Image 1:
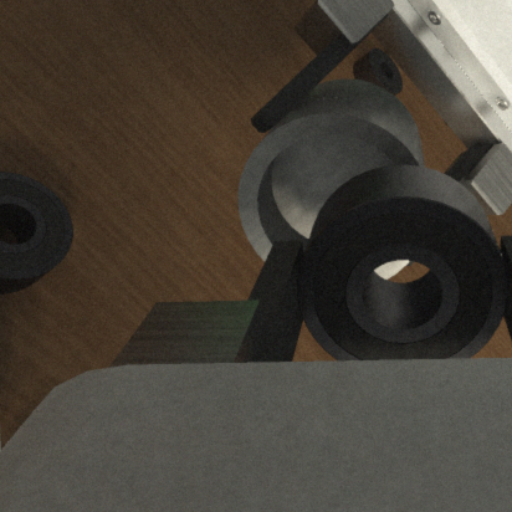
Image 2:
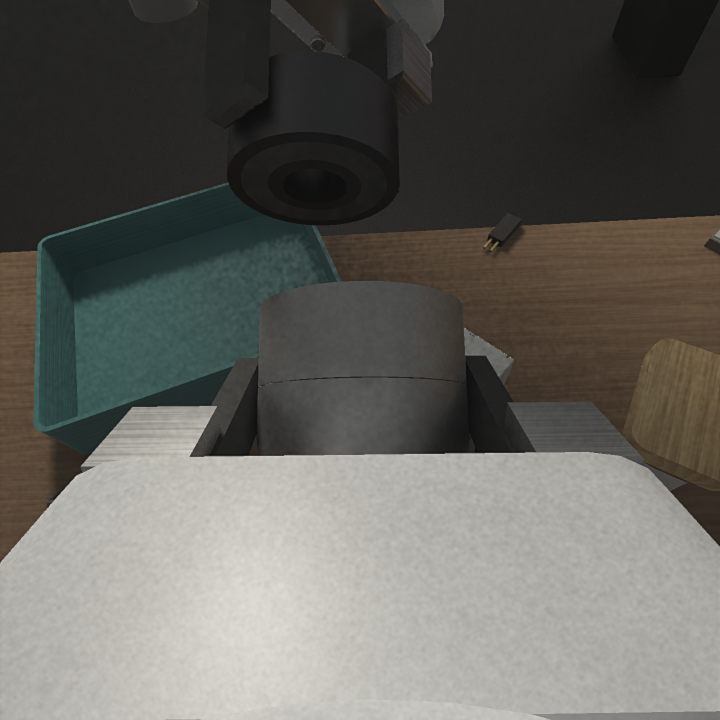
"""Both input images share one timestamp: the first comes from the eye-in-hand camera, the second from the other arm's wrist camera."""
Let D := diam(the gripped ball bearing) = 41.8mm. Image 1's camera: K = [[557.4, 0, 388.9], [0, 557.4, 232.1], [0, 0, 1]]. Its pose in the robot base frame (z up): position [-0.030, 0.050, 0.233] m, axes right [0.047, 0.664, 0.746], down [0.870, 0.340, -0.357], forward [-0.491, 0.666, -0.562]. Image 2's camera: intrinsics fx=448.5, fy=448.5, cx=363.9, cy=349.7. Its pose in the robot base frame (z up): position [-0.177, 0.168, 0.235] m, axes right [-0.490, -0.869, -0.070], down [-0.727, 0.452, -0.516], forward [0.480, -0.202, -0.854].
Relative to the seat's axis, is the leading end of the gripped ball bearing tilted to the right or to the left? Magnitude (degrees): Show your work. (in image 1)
Leading end at [401, 252]
10 mm back along its center line: [402, 273]
If it were straight, that would be at [402, 273]
The difference has a component of 0.0 px to the right
At about 4.71 px/mm, that's 0.0 / 4.71 = 0.0 mm
Its tail end leans asin(0.0 / 10) = 0° that way
Answer: 0°
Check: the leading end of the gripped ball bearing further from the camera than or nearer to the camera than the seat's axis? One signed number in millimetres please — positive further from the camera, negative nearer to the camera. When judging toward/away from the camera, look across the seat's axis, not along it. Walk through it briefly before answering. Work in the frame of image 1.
Image 1: leading end at [401, 252], seat at [334, 209]
Image 2: leading end at [315, 187], seat at [361, 313]
Let g be the gap along the axis, d the offset away from image 1's camera, and s the offset to the right in image 1
s ≈ 18.0 mm
In image 1 it looks 5.6 mm out along the axis: 0.39 g + 0.91 d - 0.14 s = 5.6
In image 2 it looks 31.2 mm out along the axis: 0.97 g - 0.19 d + 0.17 s = 31.2
Solving: g = 28.4 mm, d = -3.2 mm
Answer: -3.2
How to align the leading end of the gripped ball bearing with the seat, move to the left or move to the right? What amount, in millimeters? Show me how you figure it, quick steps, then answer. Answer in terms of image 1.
Leading end at [401, 252], seat at [334, 209]
Gap along the axis ≈ 28.4 mm
Pushed straight in, it lands at [400, 206]
Its miss has a component of 65.4 px to the right
Scale that way ≈ 3.64 px/mm
Offset = 65.4 / 3.64 = 18.0 mm
Answer: 18.0 mm left
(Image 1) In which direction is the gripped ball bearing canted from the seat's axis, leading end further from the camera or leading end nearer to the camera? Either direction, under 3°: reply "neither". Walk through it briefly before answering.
Leading end at [401, 252]
10 mm back along its center line: [402, 273]
If it were straight, that would be at [402, 273]
The difference has a component of 0.0 px nearer to the camera
At about 4.16 px/mm, that's 0.0 / 4.16 = 0.0 mm
Its tail end leans asin(0.0 / 10) = 0° that way
Answer: neither
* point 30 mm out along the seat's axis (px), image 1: [321, 259]
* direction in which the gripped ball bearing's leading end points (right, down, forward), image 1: [0.01, -0.42, 0.91]
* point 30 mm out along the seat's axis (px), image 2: [360, 209]
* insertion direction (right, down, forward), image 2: [0.01, 0.98, -0.18]
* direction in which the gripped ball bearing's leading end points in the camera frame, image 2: [0.01, 0.98, -0.18]
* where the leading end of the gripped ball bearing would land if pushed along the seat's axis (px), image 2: [314, 298]
